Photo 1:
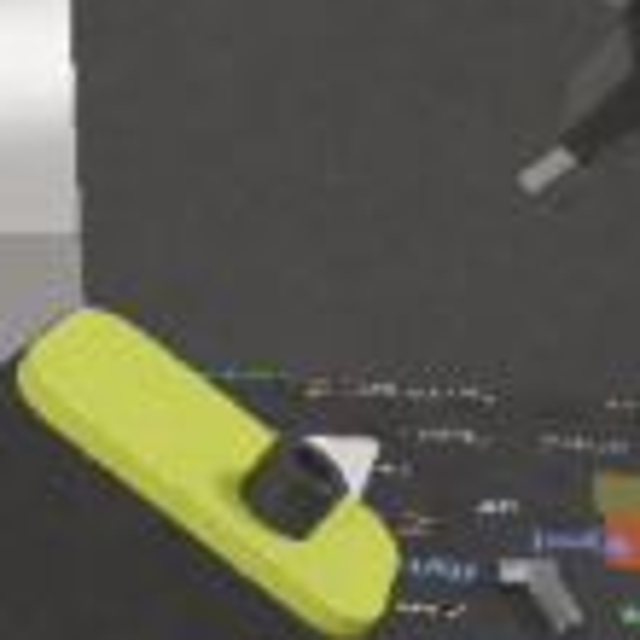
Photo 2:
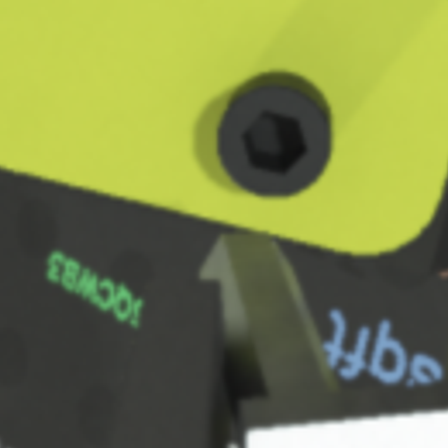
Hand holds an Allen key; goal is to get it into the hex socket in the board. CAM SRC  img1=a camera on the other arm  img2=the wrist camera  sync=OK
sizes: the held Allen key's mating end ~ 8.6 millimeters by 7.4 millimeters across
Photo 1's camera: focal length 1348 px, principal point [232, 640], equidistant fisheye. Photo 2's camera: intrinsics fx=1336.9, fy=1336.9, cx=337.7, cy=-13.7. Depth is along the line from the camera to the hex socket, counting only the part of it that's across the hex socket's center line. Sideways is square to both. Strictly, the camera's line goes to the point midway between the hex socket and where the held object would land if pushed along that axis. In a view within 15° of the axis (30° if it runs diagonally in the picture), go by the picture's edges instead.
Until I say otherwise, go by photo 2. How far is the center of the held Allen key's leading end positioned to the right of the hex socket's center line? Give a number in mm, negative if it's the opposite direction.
0
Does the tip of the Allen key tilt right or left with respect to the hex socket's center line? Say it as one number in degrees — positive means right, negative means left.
-11
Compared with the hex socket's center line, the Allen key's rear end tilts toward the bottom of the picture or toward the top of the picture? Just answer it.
Down
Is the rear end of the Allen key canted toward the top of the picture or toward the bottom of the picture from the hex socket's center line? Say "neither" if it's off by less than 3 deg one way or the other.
Down
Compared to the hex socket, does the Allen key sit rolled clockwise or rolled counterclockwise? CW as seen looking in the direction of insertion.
Counterclockwise
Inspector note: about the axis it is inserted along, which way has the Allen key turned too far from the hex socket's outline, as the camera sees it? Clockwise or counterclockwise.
counterclockwise
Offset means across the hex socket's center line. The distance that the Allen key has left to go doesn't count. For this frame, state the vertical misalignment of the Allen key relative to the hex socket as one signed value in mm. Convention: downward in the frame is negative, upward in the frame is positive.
+2 mm
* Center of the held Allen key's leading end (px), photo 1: [534, 196]
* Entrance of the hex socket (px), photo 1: [312, 463]
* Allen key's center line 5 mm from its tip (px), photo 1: [559, 178]
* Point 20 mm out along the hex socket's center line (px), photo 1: [384, 379]
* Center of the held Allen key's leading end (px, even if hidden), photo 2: [244, 268]
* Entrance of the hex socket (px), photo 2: [274, 142]
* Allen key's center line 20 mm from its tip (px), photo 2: [277, 372]
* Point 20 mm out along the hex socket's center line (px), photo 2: [266, 181]
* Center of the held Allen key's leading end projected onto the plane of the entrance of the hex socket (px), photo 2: [274, 125]
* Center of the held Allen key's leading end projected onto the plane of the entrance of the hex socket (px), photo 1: [312, 456]
